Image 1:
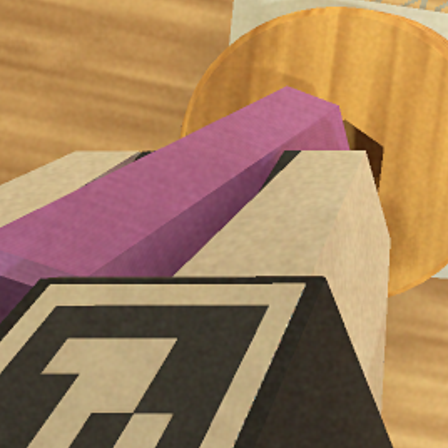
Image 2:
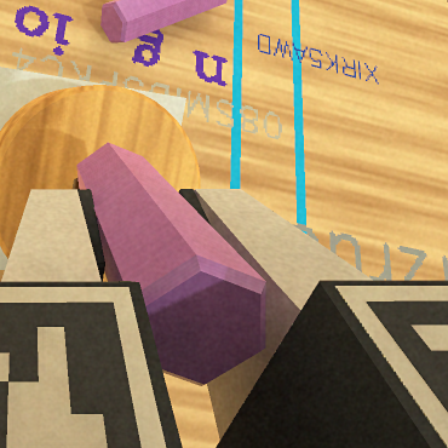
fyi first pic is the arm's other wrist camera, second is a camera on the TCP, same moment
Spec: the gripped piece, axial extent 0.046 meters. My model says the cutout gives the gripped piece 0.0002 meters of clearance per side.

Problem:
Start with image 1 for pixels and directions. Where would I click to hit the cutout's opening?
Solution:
[339, 164]
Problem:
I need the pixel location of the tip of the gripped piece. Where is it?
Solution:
[303, 134]
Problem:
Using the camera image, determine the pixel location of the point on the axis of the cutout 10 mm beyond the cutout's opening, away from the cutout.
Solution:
[322, 179]
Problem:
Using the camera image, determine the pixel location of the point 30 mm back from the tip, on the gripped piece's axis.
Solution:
[159, 234]
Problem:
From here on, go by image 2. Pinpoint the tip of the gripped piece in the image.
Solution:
[110, 177]
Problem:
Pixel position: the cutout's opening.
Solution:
[98, 199]
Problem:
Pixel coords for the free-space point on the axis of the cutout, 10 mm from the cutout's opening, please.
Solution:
[113, 210]
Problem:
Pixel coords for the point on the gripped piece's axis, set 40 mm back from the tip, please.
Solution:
[181, 294]
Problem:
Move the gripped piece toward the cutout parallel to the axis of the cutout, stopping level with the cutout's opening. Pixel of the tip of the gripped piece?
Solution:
[92, 167]
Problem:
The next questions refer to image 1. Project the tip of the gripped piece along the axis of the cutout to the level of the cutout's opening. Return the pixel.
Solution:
[327, 121]
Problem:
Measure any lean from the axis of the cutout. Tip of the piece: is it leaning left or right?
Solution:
Right.
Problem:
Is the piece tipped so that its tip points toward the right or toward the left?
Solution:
Its tip points toward the right.
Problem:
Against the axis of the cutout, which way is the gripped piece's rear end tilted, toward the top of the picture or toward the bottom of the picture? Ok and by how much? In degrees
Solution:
down, 8.4°
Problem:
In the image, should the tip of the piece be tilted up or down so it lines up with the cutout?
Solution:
down
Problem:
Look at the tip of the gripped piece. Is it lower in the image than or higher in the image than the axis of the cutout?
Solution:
higher
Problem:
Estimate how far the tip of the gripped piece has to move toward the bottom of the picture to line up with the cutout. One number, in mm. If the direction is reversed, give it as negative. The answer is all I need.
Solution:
7.3
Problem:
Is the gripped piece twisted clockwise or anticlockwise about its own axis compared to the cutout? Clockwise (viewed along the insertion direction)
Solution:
anticlockwise
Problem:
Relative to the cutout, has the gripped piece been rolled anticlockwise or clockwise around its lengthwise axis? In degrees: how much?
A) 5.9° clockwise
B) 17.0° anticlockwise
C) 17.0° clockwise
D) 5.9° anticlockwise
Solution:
B
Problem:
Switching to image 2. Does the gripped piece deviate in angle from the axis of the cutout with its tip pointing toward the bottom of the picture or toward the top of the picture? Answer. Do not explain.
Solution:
up
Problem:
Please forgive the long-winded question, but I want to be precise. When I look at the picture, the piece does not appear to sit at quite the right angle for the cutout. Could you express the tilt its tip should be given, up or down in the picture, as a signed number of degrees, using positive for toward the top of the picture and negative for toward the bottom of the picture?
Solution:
-8.4°
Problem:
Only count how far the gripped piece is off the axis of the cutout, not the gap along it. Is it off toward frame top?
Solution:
Yes
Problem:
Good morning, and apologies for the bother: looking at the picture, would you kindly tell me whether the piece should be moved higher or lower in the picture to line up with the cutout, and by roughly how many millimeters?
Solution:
Lower, by 7.3 mm
